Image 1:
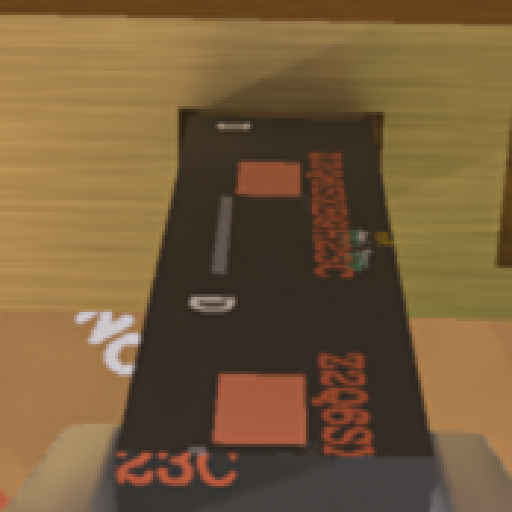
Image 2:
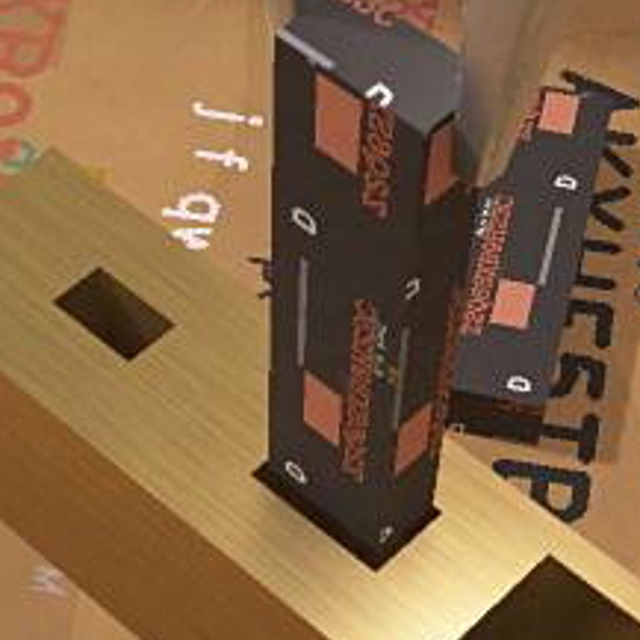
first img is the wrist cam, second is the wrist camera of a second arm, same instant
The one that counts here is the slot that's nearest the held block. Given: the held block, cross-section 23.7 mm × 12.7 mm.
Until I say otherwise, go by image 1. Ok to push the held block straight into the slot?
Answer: Yes. It's lined up and straight, so push it straight in.
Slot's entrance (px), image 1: [279, 168]
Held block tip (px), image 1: [279, 164]
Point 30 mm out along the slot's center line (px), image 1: [278, 254]
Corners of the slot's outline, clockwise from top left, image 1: [177, 107], [383, 112], [377, 226], [179, 222]
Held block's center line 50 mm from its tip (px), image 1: [276, 327]
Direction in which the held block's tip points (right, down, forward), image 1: [0.00, -0.48, 0.87]
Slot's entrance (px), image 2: [346, 493]
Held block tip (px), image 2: [350, 485]
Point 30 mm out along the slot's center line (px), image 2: [355, 369]
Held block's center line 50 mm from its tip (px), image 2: [367, 263]
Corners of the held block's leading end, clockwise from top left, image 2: [267, 466], [322, 420], [433, 504], [378, 553]
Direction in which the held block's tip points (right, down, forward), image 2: [0.00, 0.52, 0.86]
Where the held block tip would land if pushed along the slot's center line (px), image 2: [349, 489]
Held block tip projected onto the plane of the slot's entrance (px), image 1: [279, 162]
